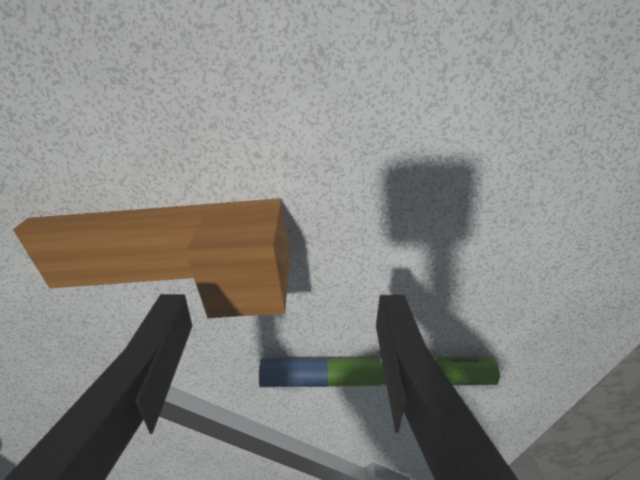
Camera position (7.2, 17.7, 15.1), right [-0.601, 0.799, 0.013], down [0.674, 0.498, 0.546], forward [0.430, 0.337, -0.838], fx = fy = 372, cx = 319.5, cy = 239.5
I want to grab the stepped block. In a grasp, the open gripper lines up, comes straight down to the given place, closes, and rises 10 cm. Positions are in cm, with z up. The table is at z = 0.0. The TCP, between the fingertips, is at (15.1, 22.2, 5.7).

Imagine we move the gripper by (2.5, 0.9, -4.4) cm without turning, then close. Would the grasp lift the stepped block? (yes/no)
no

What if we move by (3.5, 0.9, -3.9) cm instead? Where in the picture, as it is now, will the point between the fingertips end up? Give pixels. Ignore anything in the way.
(265, 304)

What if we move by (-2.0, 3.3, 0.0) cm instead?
(392, 316)

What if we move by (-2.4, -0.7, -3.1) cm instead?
(310, 208)
